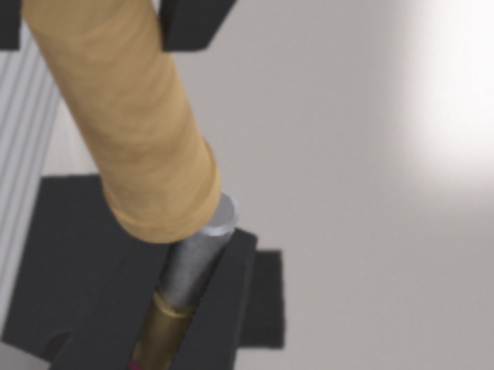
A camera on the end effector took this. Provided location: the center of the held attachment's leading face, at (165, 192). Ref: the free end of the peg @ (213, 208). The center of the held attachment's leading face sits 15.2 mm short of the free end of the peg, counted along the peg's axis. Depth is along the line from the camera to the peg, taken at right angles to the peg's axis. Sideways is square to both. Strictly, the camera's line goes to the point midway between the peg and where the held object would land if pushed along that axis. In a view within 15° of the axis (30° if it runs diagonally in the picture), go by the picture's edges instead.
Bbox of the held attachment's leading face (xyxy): [112, 143, 221, 243]
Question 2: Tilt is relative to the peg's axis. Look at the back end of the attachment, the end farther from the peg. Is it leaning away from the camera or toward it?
Toward it
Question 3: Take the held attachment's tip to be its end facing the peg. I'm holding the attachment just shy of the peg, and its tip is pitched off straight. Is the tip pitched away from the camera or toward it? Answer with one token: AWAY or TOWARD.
AWAY
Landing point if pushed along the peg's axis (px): (155, 228)
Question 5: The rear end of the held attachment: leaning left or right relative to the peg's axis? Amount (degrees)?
16° left
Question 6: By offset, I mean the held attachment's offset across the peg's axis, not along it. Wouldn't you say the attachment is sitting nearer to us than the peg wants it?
Yes
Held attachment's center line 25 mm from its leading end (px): (139, 131)
